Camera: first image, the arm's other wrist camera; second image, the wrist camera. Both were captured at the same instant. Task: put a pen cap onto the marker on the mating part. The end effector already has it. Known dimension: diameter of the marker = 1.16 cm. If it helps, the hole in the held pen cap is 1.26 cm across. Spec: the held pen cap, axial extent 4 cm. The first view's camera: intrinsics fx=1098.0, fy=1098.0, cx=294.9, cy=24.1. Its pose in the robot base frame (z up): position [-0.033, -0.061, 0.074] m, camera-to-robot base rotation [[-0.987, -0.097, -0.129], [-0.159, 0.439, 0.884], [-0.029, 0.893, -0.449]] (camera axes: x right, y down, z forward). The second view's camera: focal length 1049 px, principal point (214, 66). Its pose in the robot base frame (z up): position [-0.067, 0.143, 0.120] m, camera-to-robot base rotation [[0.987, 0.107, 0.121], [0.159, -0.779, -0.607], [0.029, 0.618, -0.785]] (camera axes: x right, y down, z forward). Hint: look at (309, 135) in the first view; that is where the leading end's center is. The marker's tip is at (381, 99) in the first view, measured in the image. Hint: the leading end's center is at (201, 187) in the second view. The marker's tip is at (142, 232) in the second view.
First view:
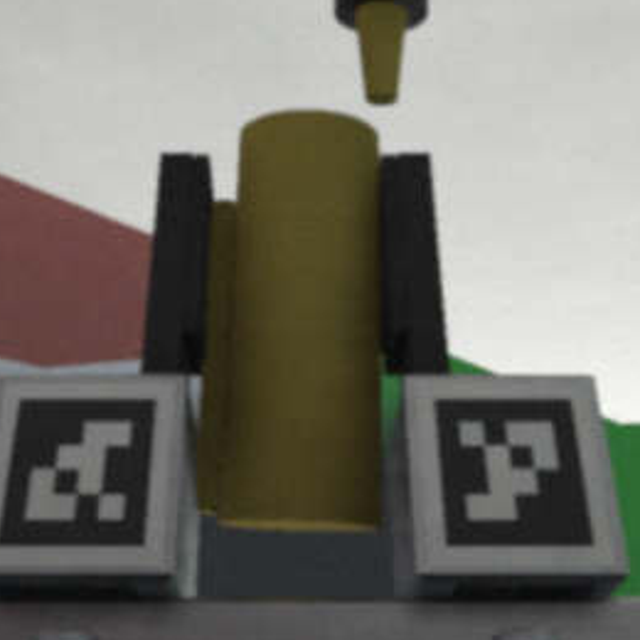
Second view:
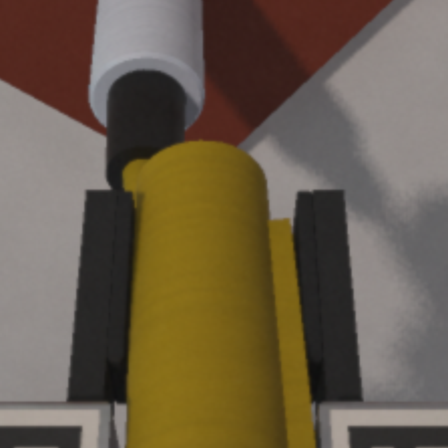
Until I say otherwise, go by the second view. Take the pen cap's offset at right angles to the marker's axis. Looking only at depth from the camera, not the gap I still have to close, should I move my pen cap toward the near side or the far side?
Toward the far side.

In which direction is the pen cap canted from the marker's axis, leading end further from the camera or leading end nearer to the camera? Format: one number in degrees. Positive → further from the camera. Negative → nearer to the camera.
-1

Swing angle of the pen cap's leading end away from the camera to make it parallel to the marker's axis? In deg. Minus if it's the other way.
1
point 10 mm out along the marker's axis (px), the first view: (381, 189)
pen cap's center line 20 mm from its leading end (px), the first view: (305, 312)
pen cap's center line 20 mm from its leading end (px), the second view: (205, 322)
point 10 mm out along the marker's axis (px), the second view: (140, 294)
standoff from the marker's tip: 1.0 mm
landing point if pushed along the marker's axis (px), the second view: (201, 181)
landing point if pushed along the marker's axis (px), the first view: (309, 127)

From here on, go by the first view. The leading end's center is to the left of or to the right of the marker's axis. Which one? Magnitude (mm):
7.9 mm left

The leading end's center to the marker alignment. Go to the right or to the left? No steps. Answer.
right
